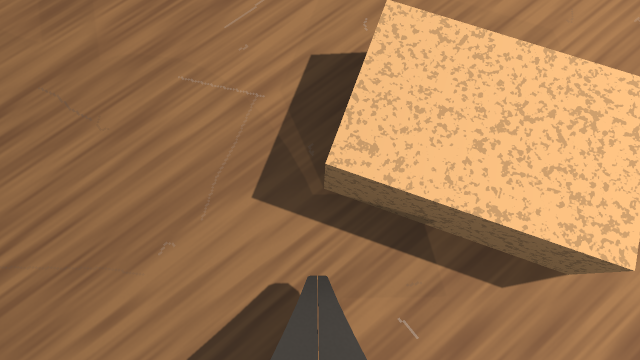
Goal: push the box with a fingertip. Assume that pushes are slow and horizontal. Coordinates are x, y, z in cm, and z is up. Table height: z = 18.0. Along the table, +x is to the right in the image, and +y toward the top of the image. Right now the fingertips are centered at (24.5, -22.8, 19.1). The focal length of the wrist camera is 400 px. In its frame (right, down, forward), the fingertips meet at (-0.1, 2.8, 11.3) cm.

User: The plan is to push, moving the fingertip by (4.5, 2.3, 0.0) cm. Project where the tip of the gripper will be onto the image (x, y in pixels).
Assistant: (470, 200)

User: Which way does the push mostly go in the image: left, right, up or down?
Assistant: right

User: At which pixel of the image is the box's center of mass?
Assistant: (479, 140)

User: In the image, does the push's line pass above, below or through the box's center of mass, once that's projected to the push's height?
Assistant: Below it

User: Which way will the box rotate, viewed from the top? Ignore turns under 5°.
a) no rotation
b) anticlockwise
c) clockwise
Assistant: b

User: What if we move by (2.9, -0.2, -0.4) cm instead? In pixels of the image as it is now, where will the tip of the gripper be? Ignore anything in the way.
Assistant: (416, 287)
